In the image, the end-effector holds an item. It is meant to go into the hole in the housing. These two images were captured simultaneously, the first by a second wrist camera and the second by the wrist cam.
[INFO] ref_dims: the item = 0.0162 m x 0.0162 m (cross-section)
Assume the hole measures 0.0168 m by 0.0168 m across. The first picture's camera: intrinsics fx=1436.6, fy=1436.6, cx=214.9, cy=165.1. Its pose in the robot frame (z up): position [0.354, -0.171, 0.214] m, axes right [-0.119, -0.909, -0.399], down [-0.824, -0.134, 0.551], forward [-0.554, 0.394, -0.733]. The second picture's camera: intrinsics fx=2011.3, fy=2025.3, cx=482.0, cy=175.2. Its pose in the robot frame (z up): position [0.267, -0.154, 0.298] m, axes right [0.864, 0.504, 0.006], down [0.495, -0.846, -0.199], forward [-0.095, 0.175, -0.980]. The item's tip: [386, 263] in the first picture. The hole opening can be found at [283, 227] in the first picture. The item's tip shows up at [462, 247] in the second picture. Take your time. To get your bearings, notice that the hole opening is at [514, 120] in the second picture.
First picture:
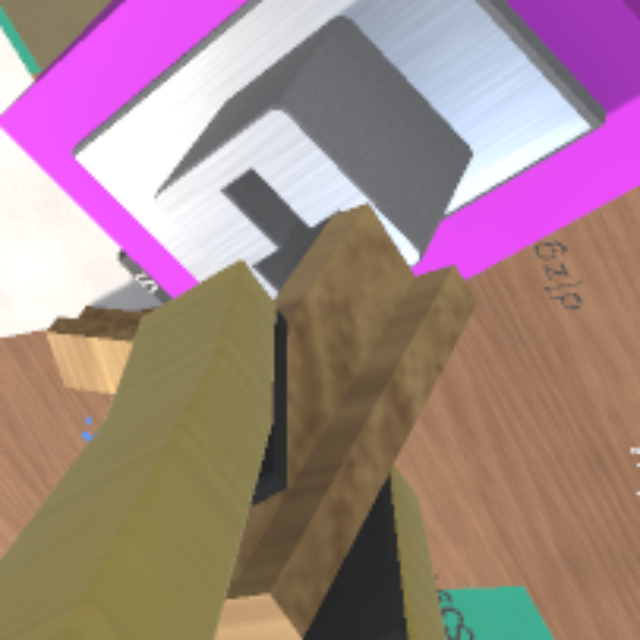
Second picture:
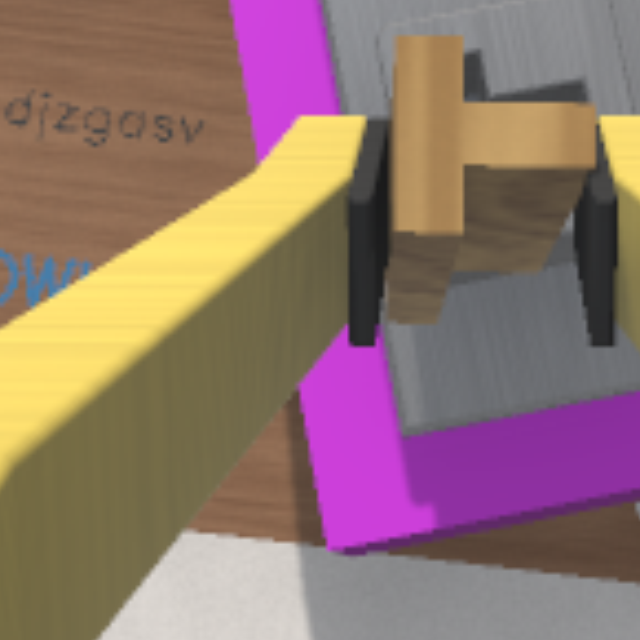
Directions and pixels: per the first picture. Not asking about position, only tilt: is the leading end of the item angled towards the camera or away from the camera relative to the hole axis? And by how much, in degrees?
away, 1°
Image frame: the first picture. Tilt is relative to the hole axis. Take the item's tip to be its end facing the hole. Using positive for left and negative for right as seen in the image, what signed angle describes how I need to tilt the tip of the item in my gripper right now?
3°
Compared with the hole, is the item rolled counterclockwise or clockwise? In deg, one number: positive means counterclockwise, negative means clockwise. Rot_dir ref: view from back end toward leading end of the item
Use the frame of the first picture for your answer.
-11
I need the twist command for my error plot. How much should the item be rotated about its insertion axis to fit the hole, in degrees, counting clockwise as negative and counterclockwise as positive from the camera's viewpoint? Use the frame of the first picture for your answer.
11°
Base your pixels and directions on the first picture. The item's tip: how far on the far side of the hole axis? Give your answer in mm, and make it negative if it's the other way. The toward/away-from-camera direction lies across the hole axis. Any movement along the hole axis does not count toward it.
-10
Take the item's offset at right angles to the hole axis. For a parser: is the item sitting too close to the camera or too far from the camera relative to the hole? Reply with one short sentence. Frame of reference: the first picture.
It is too close to the camera.
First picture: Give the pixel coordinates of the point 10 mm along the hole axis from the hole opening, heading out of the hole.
[253, 275]
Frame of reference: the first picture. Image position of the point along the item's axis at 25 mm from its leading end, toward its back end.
[302, 398]
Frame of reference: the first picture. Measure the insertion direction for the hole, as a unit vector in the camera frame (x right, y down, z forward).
[0.40, -0.55, 0.73]
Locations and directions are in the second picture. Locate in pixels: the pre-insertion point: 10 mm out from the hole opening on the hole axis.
[516, 98]
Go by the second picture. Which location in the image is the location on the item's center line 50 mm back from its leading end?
[494, 137]
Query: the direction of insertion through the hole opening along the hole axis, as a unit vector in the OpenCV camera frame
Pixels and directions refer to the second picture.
[-0.01, 0.20, 0.98]
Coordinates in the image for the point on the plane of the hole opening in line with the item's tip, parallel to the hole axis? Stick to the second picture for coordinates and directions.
[462, 257]
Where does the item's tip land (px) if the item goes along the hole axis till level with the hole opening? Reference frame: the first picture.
[404, 228]
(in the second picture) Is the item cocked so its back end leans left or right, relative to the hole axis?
right
